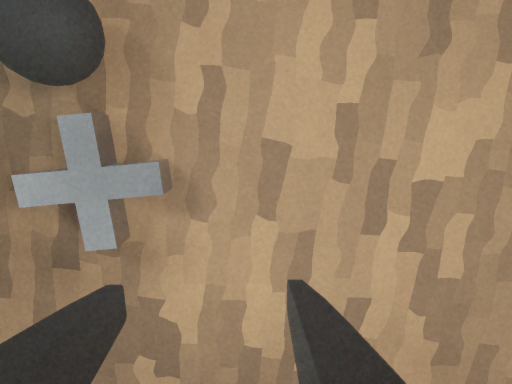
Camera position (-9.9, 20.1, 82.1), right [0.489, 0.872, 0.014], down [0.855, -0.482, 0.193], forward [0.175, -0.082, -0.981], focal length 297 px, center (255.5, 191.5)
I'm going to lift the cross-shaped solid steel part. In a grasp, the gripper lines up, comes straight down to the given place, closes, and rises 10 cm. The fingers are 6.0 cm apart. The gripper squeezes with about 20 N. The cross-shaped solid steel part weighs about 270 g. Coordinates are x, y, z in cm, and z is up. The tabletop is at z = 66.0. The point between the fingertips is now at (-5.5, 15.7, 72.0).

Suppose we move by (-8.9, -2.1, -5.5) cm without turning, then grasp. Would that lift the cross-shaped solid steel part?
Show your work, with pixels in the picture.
Open fingertips: (35, 120) and (154, 117)
Their height above the table: 0.5 cm
Way in: clear.
The fingers overlap it by 1.2 cm from their tips.
Width at the pads: 1.5 cm
Once gripped, the pads press on it head-on.
Weight: about 270 g
Center of mass: (97, 182), 3.1 cm horizontally from the middle of where it's gripped
The pads can hold that.
Answer: Yes.

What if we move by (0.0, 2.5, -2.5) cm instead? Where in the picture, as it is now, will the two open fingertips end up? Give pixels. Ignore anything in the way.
(195, 244) and (329, 241)

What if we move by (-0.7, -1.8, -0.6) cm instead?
(83, 298) and (237, 293)
